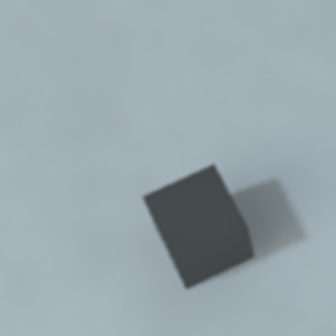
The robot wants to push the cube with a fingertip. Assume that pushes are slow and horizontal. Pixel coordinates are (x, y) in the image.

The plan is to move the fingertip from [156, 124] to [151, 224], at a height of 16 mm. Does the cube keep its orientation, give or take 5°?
No
